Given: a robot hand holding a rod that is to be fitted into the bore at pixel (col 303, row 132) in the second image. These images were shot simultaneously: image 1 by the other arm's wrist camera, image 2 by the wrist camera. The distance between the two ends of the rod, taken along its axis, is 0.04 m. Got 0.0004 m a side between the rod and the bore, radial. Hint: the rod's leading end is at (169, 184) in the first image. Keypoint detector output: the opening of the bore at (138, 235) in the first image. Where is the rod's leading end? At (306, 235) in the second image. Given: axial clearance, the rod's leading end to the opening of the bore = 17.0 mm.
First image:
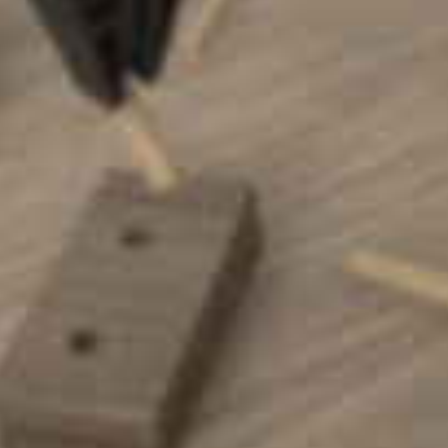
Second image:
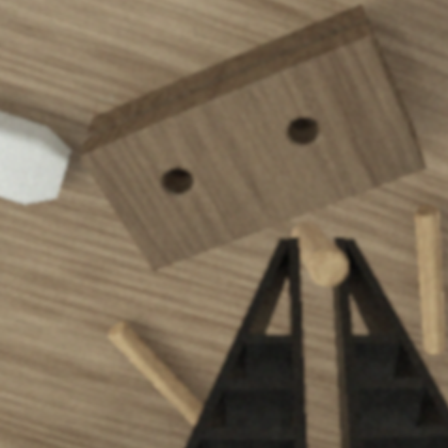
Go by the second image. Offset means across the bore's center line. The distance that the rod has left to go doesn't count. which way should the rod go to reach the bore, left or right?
right
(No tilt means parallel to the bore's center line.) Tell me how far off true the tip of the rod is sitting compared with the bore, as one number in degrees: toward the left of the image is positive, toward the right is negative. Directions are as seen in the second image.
3.9°
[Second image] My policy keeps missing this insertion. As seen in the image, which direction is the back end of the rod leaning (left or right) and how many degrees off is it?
Right, 3.9 degrees
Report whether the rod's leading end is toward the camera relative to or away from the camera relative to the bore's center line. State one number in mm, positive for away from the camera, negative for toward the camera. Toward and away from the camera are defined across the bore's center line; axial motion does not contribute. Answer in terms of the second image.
+11.0
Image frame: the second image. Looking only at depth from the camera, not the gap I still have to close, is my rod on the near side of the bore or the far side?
It's on the far side.
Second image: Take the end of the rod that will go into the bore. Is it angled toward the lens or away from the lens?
Away from the lens
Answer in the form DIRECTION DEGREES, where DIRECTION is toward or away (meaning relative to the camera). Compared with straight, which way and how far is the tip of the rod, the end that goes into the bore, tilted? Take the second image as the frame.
away 29.1
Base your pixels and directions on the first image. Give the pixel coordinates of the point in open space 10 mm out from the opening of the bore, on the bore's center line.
(129, 192)
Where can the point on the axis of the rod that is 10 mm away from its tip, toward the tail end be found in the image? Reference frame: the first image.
(141, 132)
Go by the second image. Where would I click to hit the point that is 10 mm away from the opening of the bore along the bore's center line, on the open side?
(306, 160)
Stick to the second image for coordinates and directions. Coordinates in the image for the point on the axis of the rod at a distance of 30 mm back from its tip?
(321, 258)
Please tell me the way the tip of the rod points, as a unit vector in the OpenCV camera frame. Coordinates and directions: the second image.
[-0.03, -0.08, 1.00]
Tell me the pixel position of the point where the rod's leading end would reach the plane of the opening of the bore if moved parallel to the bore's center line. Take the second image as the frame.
(302, 183)
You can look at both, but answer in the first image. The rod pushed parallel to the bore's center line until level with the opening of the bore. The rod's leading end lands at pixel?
(183, 259)
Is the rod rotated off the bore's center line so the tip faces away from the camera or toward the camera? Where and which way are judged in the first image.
Toward
